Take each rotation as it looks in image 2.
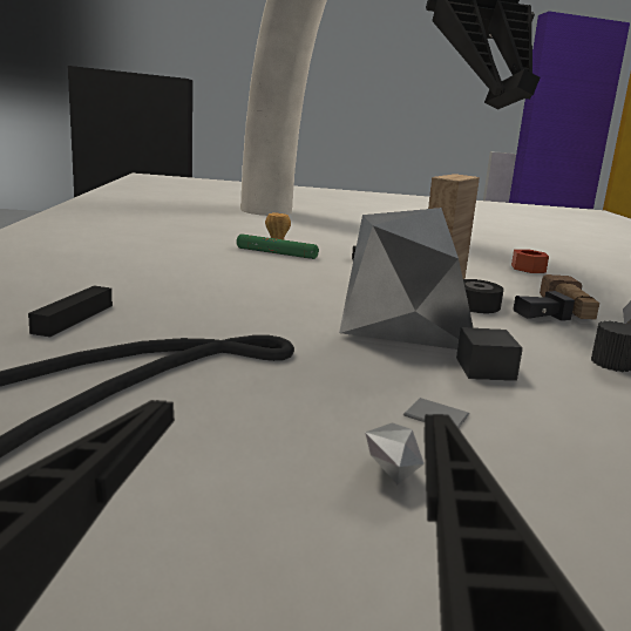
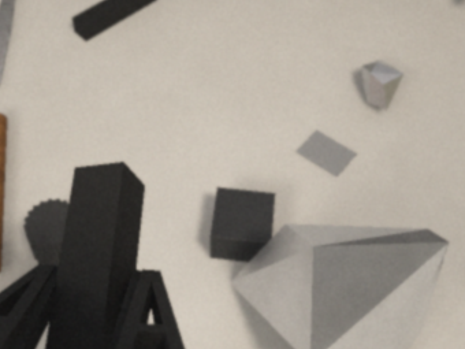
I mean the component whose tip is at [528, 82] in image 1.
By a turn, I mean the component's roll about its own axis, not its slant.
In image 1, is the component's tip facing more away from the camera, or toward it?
toward
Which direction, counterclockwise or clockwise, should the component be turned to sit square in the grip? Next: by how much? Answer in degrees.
clockwise, 19°
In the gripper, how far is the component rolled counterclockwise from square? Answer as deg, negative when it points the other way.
19
